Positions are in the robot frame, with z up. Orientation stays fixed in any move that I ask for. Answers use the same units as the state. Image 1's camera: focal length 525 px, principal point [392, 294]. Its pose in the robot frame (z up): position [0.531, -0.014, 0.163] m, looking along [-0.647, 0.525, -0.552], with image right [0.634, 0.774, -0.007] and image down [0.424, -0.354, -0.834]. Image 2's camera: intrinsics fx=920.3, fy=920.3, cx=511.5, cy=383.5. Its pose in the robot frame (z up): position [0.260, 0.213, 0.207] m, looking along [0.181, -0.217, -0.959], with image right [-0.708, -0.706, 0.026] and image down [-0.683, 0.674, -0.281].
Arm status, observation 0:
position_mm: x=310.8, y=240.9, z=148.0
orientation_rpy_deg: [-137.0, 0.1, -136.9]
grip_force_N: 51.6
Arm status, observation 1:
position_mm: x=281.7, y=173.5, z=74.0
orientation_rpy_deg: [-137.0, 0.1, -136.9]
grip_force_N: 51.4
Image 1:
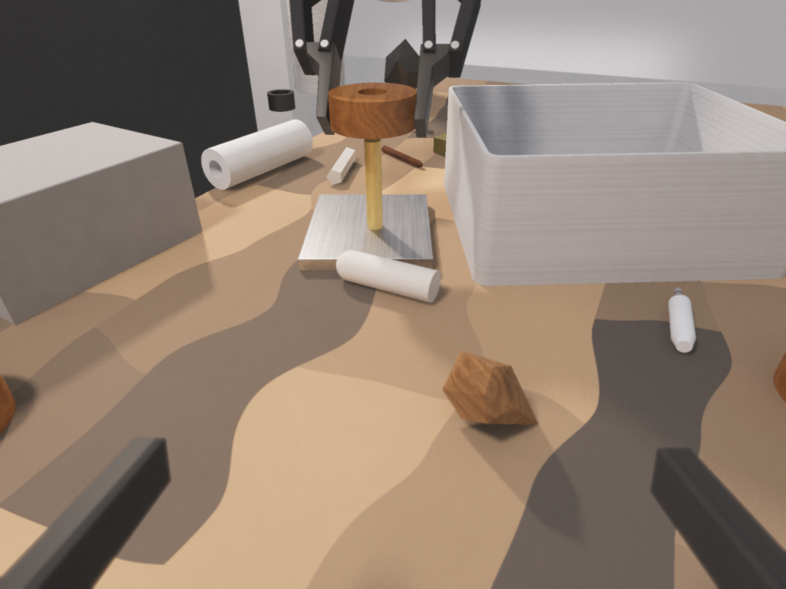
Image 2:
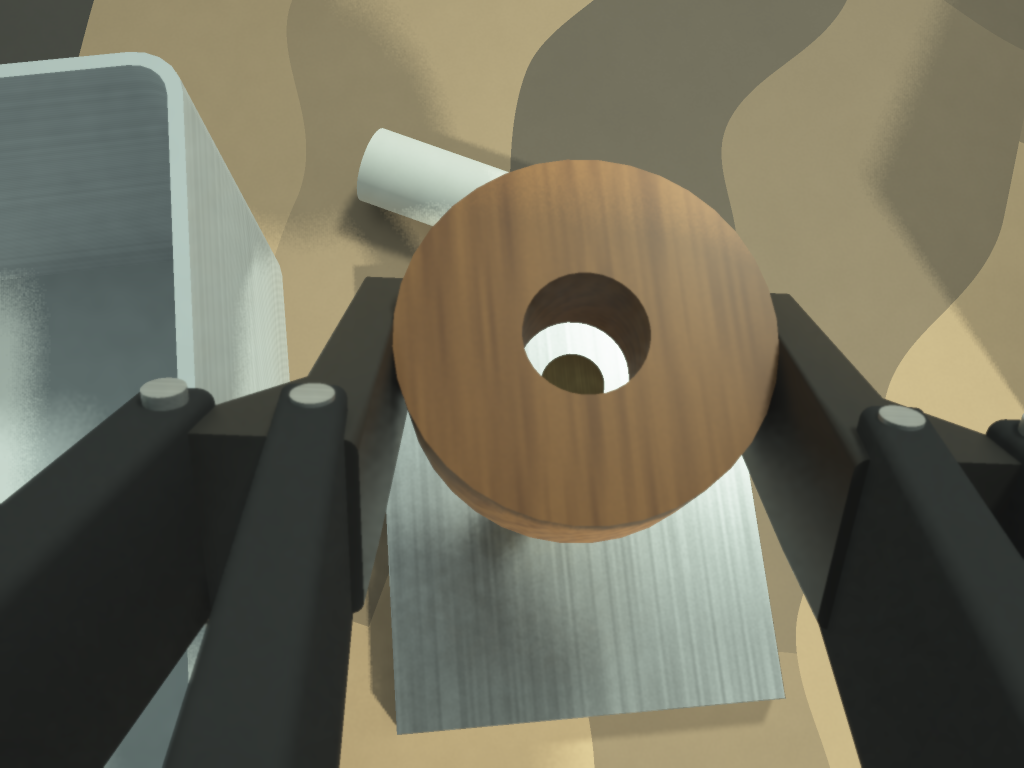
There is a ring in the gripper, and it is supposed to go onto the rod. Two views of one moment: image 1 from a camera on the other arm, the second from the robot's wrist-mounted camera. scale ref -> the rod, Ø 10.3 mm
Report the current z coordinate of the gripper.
74.0
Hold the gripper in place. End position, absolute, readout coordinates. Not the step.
x=281.7, y=173.5, z=74.0
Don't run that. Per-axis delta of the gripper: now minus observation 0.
x=-29.1, y=-67.4, z=-74.0
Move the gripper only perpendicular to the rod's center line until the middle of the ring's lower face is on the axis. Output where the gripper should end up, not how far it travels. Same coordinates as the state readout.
x=281.8, y=172.4, z=74.0
